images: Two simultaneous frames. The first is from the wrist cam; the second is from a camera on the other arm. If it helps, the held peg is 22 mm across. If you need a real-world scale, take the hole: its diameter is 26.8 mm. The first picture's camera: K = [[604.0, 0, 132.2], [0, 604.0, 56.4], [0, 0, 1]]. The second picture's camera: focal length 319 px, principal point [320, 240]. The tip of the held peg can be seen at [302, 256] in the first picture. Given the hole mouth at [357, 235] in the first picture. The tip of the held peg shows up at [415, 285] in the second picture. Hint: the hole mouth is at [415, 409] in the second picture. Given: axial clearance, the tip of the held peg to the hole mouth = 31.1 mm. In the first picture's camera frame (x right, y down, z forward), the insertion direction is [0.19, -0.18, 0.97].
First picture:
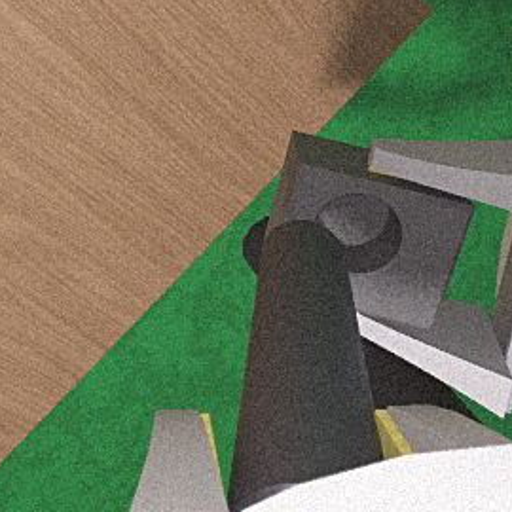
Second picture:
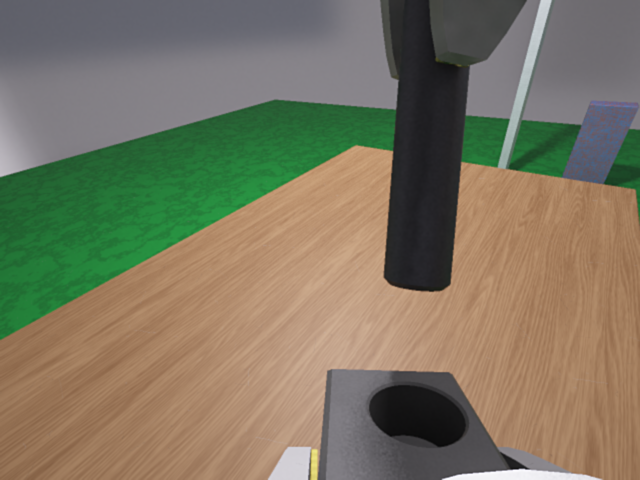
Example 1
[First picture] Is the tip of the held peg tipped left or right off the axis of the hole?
Right
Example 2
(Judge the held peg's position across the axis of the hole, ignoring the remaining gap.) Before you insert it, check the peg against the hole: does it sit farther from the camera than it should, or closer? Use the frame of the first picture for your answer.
Closer
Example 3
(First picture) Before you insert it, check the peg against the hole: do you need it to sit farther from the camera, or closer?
Farther
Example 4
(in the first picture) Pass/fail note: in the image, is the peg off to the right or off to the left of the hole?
Off to the left
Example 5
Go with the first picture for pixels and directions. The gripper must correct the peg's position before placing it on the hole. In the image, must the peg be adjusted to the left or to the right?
To the right
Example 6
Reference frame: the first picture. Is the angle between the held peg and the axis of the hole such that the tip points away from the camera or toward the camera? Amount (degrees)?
Away, 5.9 deg
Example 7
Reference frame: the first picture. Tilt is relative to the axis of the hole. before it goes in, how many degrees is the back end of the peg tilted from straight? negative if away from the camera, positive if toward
+5.9°
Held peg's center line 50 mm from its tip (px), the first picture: [305, 362]
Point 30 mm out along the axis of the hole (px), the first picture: [376, 287]
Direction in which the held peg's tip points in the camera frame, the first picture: [0.26, -0.09, 0.96]
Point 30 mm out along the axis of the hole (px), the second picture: [419, 310]
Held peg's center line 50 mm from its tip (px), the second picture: [427, 137]
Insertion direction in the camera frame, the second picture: [0.01, 0.99, 0.14]
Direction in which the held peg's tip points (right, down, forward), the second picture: [-0.06, 1.00, 0.06]
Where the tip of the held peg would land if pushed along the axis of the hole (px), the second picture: [412, 370]
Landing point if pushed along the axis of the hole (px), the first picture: [294, 208]
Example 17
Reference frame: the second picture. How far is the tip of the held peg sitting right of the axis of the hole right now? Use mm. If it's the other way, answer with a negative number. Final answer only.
-1.3
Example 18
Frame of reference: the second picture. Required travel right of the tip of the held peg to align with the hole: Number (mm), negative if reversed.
1.3
